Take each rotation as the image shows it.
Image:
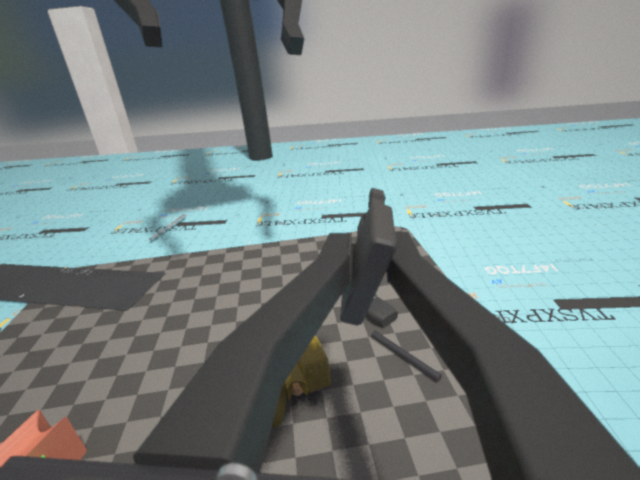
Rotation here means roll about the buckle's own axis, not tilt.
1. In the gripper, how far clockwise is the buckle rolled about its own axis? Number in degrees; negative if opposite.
18
